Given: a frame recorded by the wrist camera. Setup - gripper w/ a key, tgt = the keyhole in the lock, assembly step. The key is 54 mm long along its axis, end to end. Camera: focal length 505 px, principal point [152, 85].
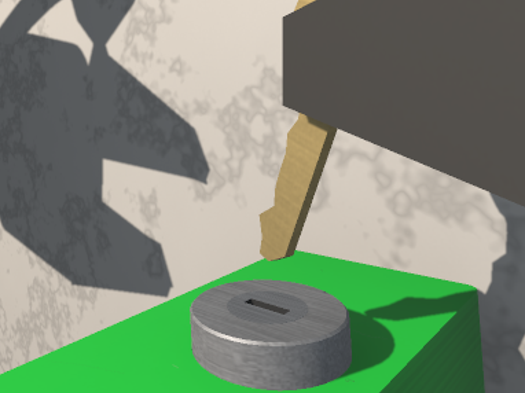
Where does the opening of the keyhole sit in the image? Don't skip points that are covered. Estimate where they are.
[266, 306]
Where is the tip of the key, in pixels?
[268, 256]
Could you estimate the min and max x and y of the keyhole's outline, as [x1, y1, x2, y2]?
[243, 298, 291, 315]
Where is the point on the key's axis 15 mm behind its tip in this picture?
[292, 183]
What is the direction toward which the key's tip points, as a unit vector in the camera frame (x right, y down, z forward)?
[-0.24, 0.94, 0.24]
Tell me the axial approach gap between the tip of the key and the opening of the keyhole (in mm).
8.5
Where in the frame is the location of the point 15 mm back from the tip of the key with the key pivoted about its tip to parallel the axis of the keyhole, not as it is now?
[263, 175]
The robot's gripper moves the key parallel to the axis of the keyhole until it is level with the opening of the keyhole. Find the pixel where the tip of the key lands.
[271, 303]
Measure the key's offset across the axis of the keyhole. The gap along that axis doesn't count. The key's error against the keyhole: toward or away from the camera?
Away
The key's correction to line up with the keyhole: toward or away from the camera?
Toward
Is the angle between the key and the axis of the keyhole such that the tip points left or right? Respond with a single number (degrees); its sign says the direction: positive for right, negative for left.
-19.4
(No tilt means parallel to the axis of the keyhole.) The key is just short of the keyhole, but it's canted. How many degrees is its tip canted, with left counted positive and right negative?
+19.4°
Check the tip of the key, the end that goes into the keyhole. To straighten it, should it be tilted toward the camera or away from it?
Toward the camera
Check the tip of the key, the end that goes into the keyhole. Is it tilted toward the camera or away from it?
Away from it
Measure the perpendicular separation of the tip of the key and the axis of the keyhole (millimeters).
1.7
